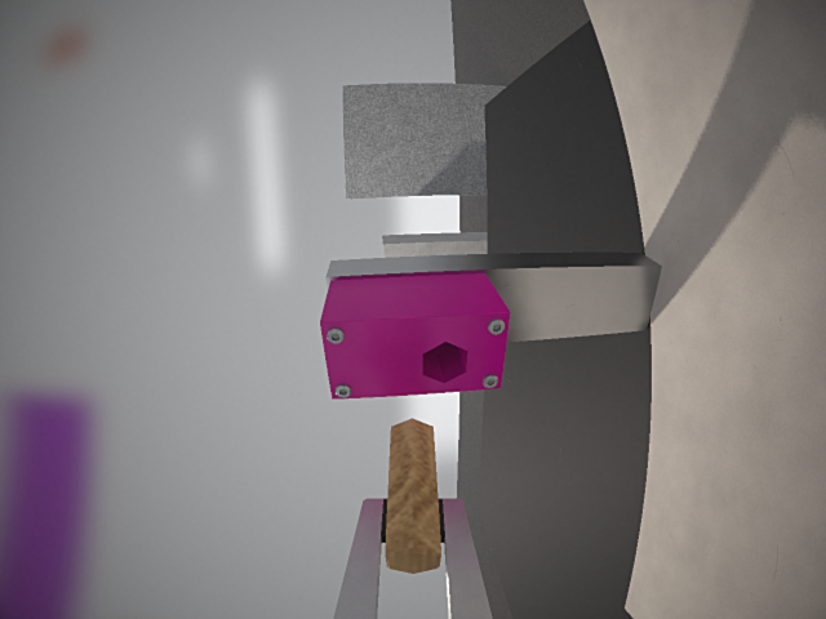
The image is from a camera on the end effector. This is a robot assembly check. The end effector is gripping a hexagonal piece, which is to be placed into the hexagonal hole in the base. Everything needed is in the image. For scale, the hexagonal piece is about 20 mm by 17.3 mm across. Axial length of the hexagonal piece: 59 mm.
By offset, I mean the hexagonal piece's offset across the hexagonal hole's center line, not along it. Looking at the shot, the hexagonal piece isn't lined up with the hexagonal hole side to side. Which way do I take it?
Right

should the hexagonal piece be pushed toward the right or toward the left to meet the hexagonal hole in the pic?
toward the right

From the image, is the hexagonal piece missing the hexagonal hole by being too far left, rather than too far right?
Yes

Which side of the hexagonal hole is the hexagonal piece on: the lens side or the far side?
the far side

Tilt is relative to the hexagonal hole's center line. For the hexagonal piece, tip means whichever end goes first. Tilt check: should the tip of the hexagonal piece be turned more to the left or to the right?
left

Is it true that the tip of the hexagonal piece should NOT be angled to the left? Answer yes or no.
no

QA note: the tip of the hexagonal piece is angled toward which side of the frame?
Right
